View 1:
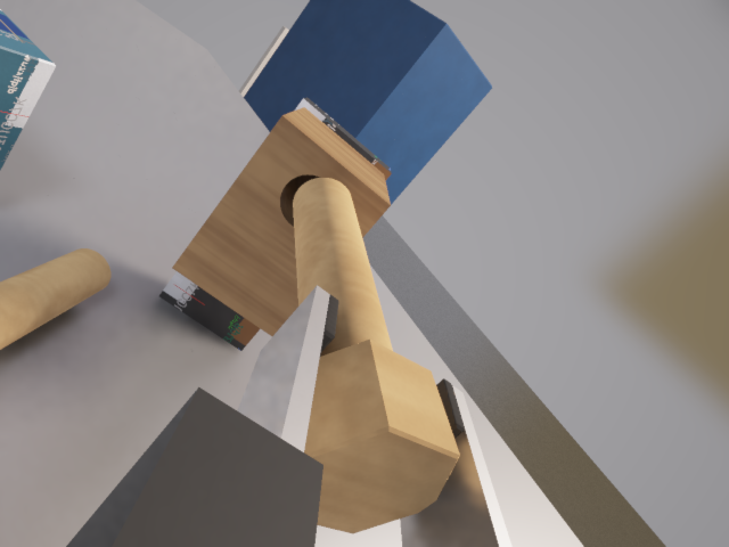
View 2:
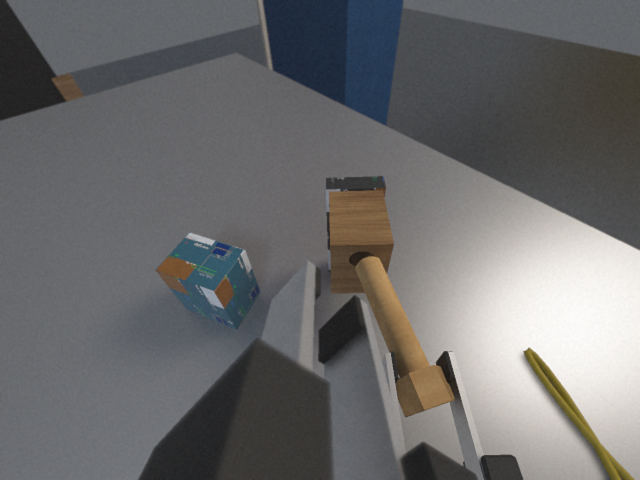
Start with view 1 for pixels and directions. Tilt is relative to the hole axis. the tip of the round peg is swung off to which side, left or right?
left

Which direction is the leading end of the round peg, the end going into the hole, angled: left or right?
left

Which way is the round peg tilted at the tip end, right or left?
Left

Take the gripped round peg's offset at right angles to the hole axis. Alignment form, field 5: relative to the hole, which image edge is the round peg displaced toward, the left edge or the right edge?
Right edge

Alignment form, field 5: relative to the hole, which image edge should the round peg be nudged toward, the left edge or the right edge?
Left edge

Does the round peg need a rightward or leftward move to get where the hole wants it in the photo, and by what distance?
Leftward, 5 mm

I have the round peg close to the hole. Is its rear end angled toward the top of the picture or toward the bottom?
Bottom

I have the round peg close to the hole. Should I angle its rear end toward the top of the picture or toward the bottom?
Top

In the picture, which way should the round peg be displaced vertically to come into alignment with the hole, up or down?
Down

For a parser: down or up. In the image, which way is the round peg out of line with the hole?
up

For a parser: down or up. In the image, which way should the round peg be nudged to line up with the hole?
down
